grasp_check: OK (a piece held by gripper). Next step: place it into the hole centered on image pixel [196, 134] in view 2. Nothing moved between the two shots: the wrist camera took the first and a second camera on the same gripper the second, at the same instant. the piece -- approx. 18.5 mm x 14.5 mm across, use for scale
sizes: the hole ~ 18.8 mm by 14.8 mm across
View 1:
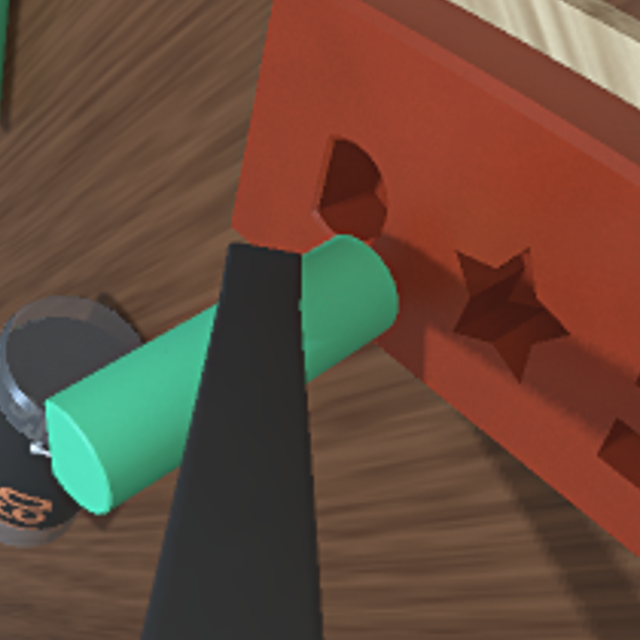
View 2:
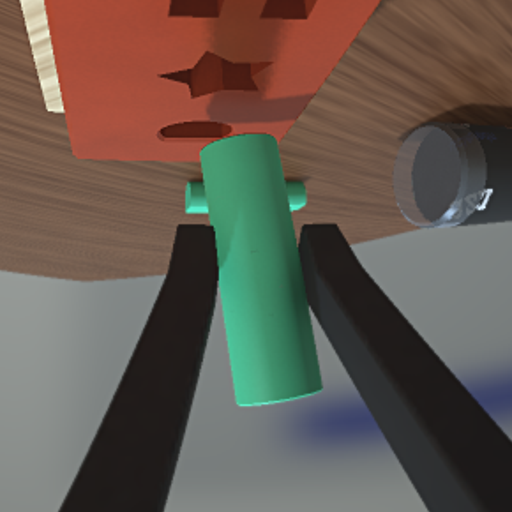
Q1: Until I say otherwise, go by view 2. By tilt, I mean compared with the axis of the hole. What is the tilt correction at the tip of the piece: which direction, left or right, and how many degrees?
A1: Right, 6°
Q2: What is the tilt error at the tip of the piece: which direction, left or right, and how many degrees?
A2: Left, 6°
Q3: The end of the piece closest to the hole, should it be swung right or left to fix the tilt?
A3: It should be swung right.
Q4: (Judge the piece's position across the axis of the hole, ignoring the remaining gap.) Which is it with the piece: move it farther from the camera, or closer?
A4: Move it farther from the camera, 11.7 mm.
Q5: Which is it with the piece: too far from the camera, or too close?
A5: Too close to the camera, 11.7 mm.
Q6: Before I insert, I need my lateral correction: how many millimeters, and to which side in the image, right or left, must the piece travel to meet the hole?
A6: 10.2 mm, left
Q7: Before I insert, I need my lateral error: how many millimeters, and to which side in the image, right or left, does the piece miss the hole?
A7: 10.2 mm, right
